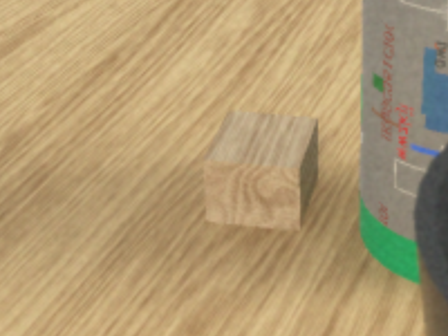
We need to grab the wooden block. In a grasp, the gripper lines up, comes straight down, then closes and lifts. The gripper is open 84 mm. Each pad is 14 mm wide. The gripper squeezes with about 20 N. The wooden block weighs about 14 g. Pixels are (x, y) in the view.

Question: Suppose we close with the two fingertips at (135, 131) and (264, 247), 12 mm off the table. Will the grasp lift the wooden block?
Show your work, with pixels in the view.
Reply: Way in: clear.
The fingers overlap it by 11 mm from their tips.
They meet a corner or a slope.
That's too steep for friction to hold.
Answer: No
